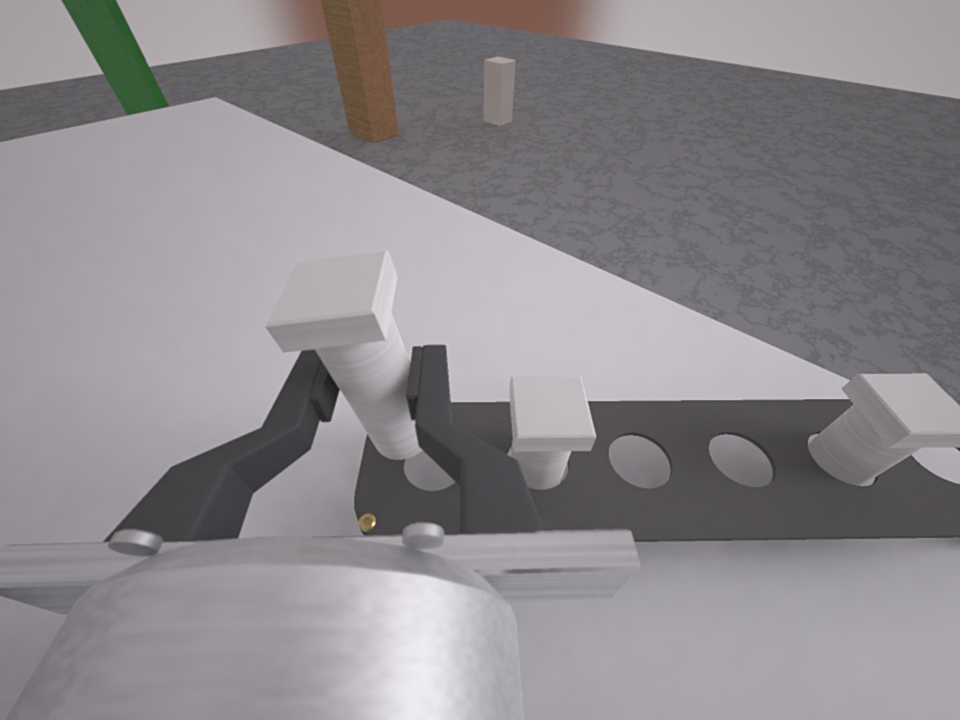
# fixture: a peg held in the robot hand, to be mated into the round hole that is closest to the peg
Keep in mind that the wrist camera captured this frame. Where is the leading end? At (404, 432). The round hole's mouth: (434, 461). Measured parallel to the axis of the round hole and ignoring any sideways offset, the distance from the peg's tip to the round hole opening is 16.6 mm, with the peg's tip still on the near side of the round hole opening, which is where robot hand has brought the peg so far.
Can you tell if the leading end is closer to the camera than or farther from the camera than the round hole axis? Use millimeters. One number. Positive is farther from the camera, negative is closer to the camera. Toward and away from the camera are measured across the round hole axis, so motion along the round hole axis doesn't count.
+2
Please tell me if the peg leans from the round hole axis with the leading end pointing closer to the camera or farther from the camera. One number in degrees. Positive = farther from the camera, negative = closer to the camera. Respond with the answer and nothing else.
-2
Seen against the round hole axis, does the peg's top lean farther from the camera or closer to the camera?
farther
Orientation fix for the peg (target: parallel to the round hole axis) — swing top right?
yes
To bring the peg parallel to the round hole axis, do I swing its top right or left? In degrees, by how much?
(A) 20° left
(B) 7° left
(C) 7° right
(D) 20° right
C
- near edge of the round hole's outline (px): (441, 489)
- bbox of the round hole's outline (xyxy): [403, 434, 465, 490]
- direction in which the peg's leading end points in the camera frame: [0.13, 0.67, 0.73]
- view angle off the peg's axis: 37°
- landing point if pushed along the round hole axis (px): (411, 460)
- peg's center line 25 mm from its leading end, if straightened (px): (390, 376)
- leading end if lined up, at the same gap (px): (430, 433)
